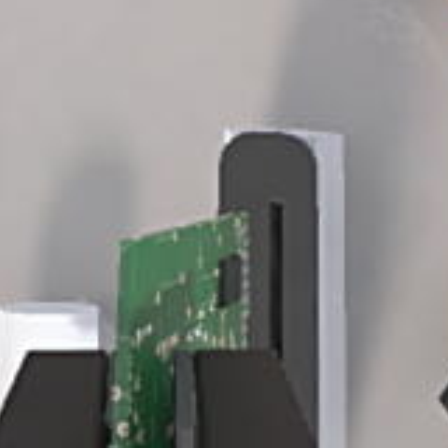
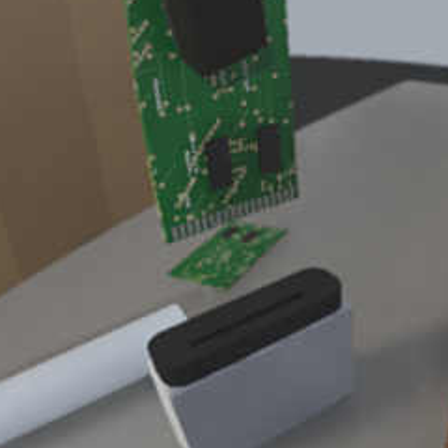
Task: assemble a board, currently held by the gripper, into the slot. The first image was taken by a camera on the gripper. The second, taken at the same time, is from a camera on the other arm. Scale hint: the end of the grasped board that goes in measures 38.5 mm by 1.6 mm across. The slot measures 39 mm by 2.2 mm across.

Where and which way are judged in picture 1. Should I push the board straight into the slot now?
Yes. It's lined up and straight, so guide it straight in.
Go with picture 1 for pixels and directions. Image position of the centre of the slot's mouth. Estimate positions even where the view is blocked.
x=276, y=320
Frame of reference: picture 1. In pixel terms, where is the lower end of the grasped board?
x=241, y=349
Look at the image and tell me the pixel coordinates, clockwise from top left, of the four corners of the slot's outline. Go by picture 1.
x=270, y=202, x=282, y=202, x=281, y=447, x=268, y=445
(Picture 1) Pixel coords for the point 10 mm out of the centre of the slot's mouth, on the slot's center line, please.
x=266, y=328
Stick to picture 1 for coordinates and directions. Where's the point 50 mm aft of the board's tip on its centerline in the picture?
x=156, y=421
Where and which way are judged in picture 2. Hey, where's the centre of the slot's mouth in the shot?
x=251, y=316
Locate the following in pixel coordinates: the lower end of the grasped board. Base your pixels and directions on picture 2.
x=235, y=218
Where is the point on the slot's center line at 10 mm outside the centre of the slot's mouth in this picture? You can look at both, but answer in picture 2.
x=246, y=288
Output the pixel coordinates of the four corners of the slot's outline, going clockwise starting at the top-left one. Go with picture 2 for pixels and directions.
x=190, y=341, x=303, y=289, x=307, y=292, x=193, y=346
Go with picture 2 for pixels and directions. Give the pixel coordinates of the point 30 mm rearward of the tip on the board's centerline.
x=220, y=104
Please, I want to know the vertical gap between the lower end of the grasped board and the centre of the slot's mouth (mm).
32 mm
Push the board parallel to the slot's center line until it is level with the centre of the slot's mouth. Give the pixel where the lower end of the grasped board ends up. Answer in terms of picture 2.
x=250, y=316
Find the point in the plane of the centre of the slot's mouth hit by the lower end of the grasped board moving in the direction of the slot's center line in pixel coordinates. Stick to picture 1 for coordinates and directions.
x=275, y=321
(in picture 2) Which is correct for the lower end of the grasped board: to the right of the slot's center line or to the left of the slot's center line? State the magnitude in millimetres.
0 mm
